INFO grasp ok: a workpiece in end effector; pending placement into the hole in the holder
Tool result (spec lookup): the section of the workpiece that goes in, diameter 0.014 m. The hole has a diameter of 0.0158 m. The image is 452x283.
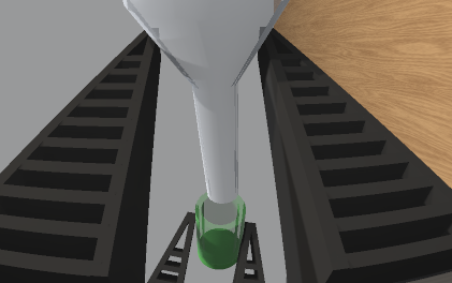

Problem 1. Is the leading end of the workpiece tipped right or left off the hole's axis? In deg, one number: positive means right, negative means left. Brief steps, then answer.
Leading end at [222, 192]
50 mm back along its center line: [214, 71]
If it were straight, that would be at [226, 88]
The difference has a component of 13.3 px left
At about 3.47 px/mm, that's 13.3 / 3.47 = 3.8 mm
Its tail end leans asin(3.8 / 50) = 4° that way, so its leading end points right
Answer: +4

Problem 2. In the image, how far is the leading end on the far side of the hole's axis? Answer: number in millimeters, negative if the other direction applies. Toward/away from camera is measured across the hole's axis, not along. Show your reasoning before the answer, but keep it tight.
Leading end at [222, 192], hole at [220, 208]
Gap along the axis ≈ 20.6 mm
Pushed straight in, it lands at [221, 221]
Its miss has a component of 12.4 px towards the camera
Scale that way ≈ 2.02 px/mm
Offset = 12.4 / 2.02 = 6.1 mm
Answer: -6.1

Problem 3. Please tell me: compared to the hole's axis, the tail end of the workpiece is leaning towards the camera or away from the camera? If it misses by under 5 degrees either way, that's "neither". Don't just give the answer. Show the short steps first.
If it were straight, the workpiece would be seen about 35° from end-on
It's seen about 46° from end-on
Its tail end leans 46 - 35 = 11° away from the camera, so its leading end points towards the camera
Answer: away

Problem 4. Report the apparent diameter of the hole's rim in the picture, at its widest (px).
38

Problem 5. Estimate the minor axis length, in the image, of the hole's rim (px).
31

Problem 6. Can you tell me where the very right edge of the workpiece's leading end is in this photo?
[238, 192]

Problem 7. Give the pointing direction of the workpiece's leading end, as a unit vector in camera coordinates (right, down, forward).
[0.06, 0.91, 0.40]

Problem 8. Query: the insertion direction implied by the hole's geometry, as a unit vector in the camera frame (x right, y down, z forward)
[-0.01, 0.83, 0.56]

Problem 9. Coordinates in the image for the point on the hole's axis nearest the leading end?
[221, 179]
